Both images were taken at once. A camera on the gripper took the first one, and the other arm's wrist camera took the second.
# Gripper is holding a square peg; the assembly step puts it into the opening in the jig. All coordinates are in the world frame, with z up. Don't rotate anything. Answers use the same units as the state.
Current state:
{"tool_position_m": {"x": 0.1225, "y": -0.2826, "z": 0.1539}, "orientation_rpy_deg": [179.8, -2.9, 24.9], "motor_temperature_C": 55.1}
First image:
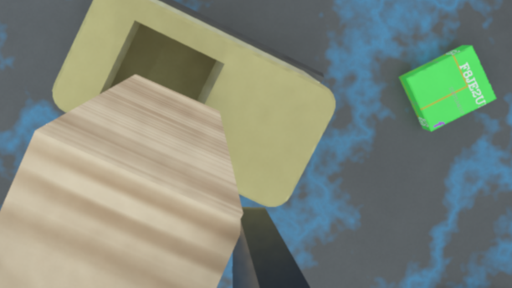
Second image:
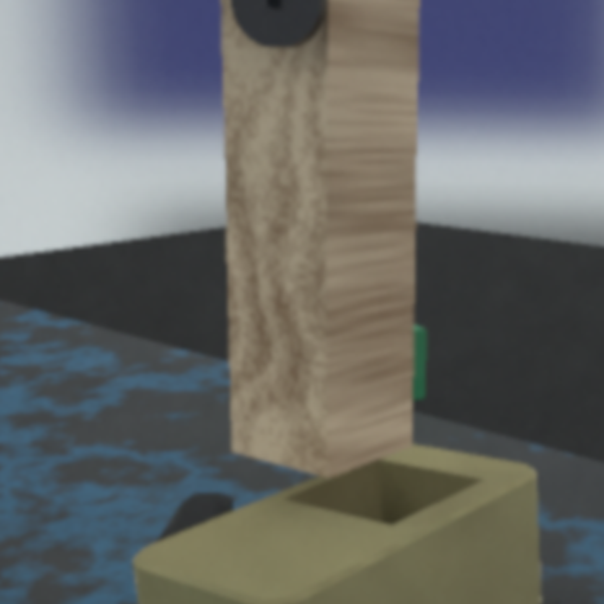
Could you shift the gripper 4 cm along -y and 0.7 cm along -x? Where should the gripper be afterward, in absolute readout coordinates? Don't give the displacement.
{"x": 0.1155, "y": -0.3226, "z": 0.1539}
